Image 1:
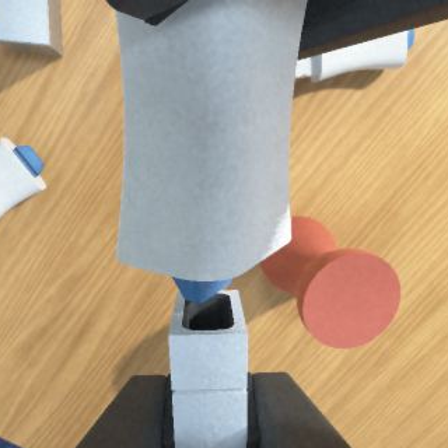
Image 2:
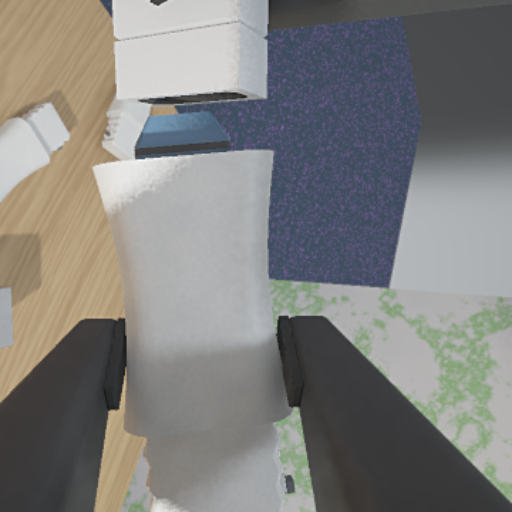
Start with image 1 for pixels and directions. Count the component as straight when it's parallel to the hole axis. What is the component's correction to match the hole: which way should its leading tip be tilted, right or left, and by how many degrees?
Right, 3 degrees

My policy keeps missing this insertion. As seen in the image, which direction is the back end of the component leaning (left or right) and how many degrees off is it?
Right, 3 degrees

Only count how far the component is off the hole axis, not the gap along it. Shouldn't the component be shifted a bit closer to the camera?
Yes

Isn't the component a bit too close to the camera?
No

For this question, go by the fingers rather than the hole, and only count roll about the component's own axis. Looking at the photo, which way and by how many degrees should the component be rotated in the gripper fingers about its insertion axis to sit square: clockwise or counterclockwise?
counterclockwise, 2°

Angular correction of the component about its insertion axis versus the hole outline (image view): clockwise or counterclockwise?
counterclockwise

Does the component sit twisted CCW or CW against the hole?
It sits twisted 30° CW.

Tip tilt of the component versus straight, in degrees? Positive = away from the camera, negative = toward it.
+7°

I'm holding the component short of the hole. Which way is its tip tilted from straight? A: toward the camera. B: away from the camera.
B
